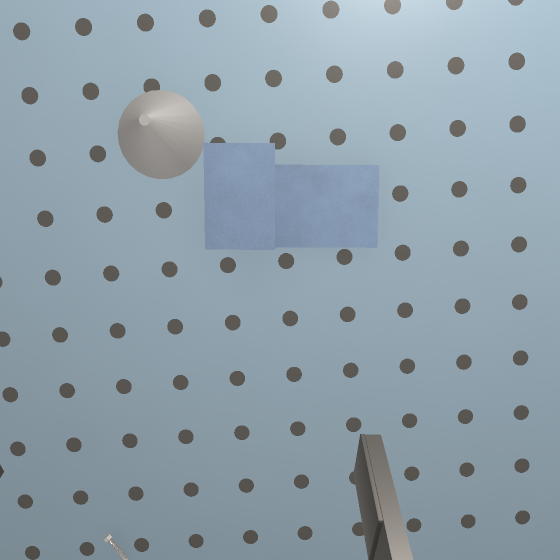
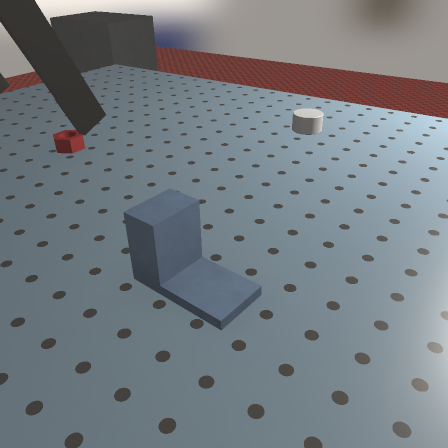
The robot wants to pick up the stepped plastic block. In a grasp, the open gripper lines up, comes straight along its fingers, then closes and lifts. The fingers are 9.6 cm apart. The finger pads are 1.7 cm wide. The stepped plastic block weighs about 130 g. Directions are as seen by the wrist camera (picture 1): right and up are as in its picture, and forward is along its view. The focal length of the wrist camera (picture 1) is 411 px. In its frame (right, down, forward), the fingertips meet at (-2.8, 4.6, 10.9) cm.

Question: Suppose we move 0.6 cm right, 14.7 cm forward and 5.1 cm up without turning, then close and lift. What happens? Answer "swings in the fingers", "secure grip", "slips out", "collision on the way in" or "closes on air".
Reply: closes on air

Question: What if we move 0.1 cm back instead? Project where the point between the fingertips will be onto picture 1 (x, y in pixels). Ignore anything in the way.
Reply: (175, 453)

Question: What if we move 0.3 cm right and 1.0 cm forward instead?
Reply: (196, 438)
